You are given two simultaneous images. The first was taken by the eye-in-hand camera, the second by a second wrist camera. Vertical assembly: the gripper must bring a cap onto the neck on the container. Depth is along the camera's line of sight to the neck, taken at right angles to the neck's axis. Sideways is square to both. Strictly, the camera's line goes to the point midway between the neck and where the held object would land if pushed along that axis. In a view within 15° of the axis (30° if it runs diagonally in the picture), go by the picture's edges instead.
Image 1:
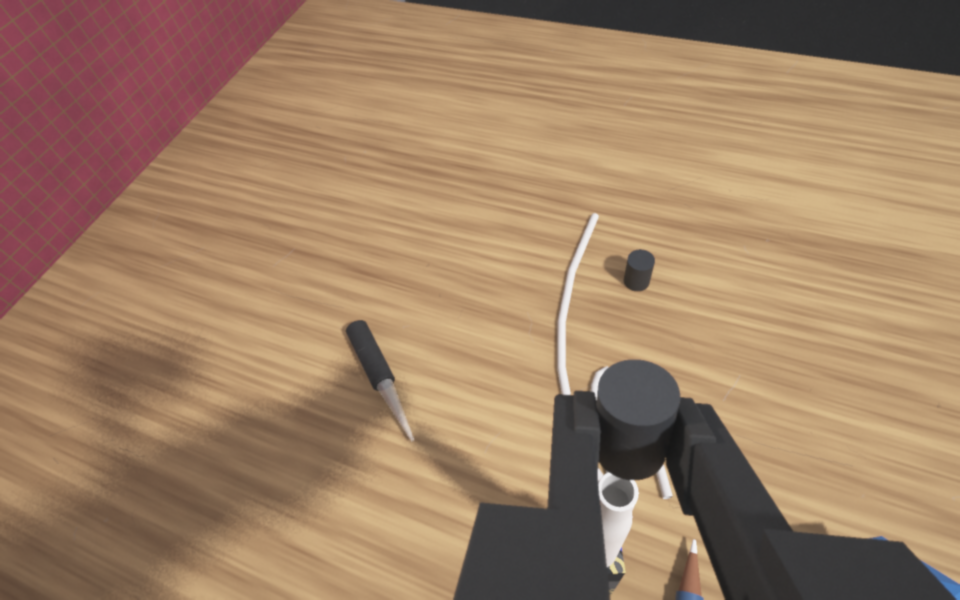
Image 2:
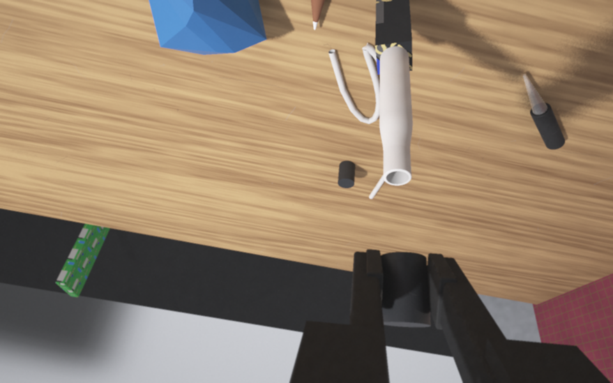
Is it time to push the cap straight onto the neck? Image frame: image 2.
No. Tilt the cap's rear end 10.4 deg nearer to the camera, pivoting on its leading end. Move the cap 1.2 mm to the left. Then slide it straight on.
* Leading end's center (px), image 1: (629, 448)
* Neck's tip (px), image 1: (617, 490)
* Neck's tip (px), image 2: (397, 177)
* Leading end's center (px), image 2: (402, 257)
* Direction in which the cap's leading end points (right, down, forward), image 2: [0.07, -0.91, 0.41]
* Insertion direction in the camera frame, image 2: [0.12, -0.82, 0.56]
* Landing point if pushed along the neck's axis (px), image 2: (399, 177)
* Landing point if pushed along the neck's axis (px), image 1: (614, 492)
